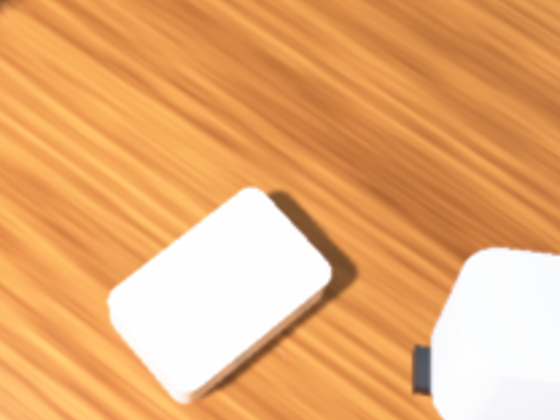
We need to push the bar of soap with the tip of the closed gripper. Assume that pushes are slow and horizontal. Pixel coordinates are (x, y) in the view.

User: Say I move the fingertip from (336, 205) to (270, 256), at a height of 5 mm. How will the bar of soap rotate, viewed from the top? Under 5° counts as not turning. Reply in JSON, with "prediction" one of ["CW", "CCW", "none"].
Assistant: {"prediction": "none"}
